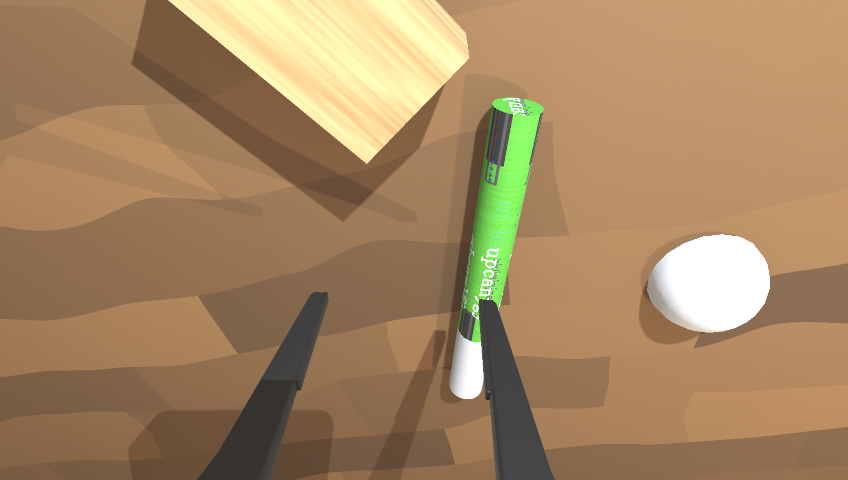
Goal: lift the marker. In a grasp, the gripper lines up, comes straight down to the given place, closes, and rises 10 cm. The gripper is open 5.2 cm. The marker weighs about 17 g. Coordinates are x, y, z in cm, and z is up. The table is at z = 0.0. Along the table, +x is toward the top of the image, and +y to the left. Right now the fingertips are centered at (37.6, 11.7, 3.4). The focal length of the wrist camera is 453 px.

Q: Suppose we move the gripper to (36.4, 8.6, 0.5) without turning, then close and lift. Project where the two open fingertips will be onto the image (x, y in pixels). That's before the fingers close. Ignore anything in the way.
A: (420, 271) and (548, 277)

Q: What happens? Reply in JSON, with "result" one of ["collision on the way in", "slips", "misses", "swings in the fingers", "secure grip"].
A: {"result": "secure grip"}
